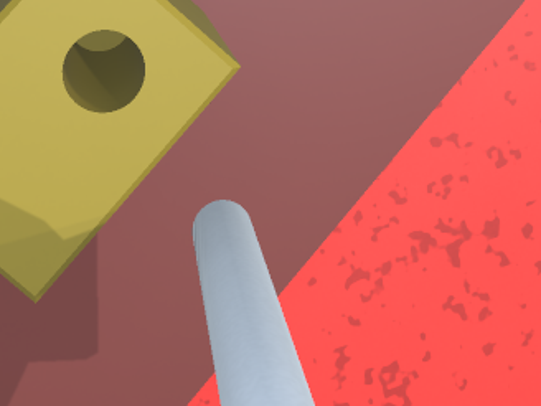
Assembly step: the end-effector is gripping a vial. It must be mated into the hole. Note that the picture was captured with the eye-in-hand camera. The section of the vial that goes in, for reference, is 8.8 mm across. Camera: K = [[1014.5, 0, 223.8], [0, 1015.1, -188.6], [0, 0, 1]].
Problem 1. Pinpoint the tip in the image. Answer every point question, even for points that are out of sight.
[221, 228]
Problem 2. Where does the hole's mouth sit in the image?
[104, 71]
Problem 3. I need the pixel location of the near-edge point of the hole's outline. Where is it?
[94, 31]
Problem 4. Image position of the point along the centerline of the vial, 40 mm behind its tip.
[253, 354]
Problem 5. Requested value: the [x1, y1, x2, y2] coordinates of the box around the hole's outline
[62, 29, 145, 112]
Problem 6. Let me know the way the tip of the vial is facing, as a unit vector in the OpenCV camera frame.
[-0.09, 0.07, 0.99]
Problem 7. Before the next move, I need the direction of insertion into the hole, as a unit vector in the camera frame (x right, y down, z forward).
[-0.14, 0.02, 0.99]
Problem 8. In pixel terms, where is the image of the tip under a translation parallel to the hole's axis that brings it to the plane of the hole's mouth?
[215, 210]
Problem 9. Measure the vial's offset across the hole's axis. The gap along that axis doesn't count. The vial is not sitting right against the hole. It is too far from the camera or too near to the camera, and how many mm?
Too far from the camera, by 25.2 mm.
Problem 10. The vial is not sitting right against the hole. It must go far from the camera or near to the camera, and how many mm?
Near to the camera, by 25.2 mm.
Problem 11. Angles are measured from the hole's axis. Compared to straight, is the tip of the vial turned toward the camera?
No
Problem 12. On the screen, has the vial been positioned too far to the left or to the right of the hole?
It has been positioned too far to the right.
